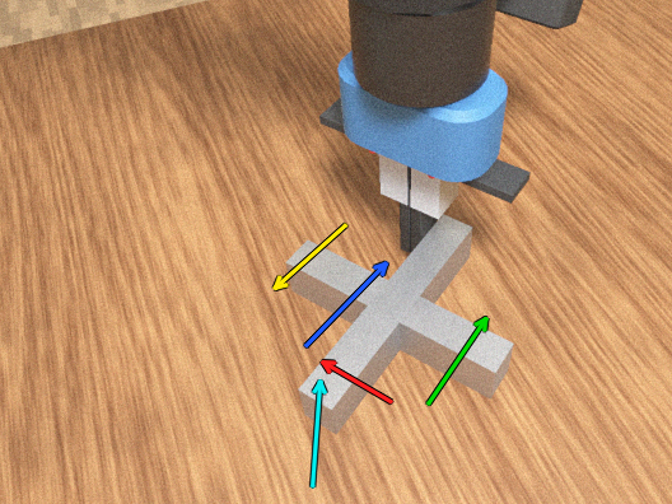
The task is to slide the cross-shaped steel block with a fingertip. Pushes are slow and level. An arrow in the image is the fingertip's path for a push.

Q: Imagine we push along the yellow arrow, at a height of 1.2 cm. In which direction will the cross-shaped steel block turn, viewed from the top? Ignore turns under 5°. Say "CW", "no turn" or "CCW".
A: CCW
